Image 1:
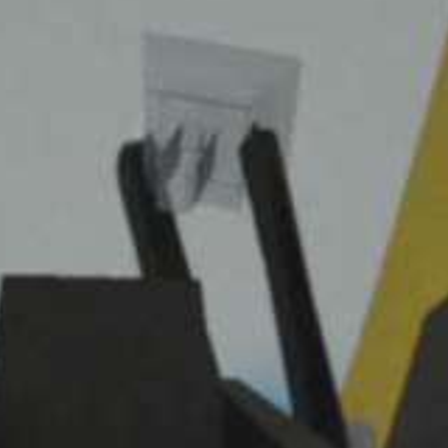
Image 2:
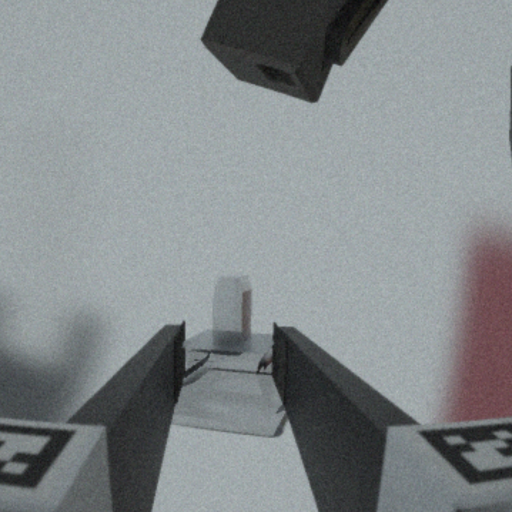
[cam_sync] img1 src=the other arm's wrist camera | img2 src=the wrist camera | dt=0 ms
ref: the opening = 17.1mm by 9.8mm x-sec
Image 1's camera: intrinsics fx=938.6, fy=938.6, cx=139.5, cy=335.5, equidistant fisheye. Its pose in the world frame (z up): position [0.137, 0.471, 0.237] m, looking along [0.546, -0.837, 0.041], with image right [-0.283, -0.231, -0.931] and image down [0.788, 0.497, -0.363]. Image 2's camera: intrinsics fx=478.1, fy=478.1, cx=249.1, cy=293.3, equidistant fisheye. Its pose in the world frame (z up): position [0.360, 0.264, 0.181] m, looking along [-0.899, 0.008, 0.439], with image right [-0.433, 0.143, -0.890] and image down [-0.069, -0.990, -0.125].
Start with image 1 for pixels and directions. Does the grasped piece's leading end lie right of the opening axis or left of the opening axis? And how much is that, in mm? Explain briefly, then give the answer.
Leading end at (170, 190), opening at (133, 377)
Gap along the axis ≈ 63.8 mm
Pushed straight in, it lands at (191, 377)
Its miss has a component of 57.2 px right
Scale that way ≈ 5.54 px/mm
Offset = 57.2 / 5.54 = 10.3 mm
Final answer: right, 10.3 mm

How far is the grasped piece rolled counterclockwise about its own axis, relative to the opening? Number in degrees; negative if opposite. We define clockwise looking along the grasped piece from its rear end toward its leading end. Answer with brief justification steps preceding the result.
Across its leading end, its midline runs from (157, 187) to (184, 192)
Matched to the opening, that would run from (157, 187) to (184, 193)
So it's rolled about 2° clockwise
Final answer: -2

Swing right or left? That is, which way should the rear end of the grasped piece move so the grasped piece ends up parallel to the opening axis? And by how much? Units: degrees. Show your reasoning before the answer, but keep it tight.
Leading end at (170, 190)
30 mm back along its center line: (204, 136)
If it were straight, that would be at (164, 129)
The difference has a component of 40.1 px right
At about 3.84 px/mm, that's 40.1 / 3.84 = 10.4 mm
Its rear end leans asin(10.4 / 30) = 20° that way, so its leading end points left
Final answer: left, 20°

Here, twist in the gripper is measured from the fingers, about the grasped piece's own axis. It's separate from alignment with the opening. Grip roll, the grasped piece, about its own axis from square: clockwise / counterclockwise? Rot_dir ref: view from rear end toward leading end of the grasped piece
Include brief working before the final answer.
Across its leading end, its midline runs from (157, 187) to (184, 192)
Square in the fingers, that would run from (157, 191) to (184, 189)
So it's rolled about 17° counterclockwise
Final answer: counterclockwise

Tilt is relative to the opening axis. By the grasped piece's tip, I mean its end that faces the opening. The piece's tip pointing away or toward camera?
toward

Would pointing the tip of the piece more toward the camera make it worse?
Yes

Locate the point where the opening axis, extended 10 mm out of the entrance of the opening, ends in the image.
(132, 340)

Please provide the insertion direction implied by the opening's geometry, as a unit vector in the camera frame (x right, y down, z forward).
[0.03, 0.65, -0.76]

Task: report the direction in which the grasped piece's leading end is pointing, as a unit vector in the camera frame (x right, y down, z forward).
[-0.32, 0.59, -0.74]

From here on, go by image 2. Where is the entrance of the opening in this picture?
(277, 76)

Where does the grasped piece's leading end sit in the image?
(233, 275)

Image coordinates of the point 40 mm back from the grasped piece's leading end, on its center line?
(231, 397)

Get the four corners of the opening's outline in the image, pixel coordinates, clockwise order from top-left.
(256, 63), (286, 72), (296, 89), (269, 80)

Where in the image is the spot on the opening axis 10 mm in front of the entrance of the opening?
(265, 104)

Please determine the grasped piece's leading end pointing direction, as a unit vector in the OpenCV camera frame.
[0.03, -0.99, -0.11]

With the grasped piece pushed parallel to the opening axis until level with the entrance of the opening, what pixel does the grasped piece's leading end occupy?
(308, 86)

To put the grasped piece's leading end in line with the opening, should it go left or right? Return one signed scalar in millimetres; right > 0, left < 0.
-10.0

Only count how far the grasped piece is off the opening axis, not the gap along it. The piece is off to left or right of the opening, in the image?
Right
